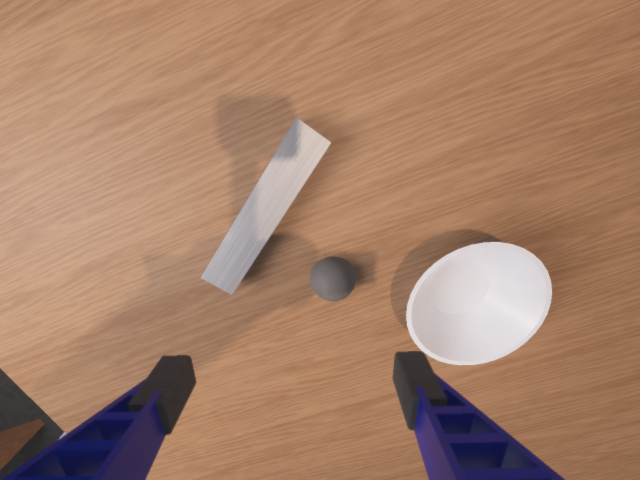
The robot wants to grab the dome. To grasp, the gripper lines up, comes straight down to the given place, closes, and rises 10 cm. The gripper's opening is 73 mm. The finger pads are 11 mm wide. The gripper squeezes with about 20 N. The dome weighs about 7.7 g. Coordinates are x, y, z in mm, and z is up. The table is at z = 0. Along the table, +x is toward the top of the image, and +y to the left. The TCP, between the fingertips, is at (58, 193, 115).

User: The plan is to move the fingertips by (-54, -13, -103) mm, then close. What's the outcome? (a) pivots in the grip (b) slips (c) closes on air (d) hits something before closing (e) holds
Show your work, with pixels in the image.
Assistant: Open fingertips: (276, 320) and (369, 318)
Their height above the table: 12 mm
Way in: clear.
Between the pads: nothing. They close 11 mm to the side of it.
Answer: c
